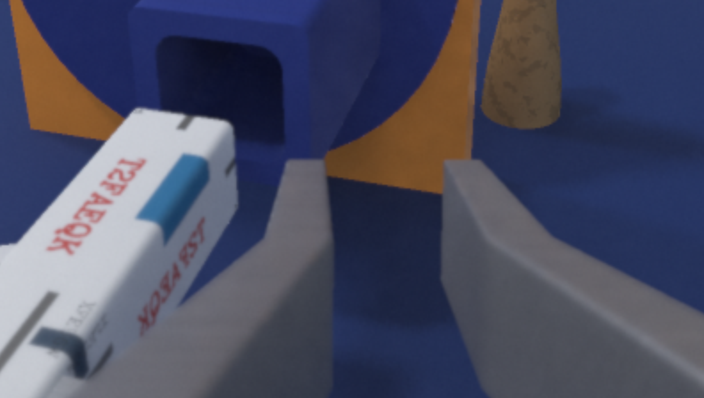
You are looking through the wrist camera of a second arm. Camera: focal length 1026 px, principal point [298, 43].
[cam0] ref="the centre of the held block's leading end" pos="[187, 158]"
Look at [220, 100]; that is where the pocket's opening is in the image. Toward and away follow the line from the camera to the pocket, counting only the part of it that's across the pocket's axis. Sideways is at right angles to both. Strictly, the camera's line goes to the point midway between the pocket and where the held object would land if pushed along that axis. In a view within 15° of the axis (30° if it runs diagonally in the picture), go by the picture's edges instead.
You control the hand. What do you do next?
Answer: It's lined up and straight, so slide it straight in.
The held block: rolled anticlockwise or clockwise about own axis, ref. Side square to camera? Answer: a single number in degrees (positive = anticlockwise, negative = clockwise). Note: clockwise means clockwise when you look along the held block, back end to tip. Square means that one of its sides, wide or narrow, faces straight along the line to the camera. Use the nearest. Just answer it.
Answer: +34
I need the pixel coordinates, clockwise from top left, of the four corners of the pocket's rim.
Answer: [153, 32], [281, 48], [286, 166], [164, 147]
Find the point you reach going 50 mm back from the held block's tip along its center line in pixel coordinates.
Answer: [38, 361]
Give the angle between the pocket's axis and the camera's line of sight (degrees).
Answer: 37°
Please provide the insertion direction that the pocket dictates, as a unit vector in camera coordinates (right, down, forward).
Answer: [0.30, -0.44, 0.85]
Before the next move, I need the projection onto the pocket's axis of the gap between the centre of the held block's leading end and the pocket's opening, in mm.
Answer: 16 mm
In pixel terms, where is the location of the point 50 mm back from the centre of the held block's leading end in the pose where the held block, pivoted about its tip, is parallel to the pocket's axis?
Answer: [38, 359]
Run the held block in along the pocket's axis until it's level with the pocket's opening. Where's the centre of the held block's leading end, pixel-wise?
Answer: [221, 112]
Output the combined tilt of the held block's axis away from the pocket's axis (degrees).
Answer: 0°
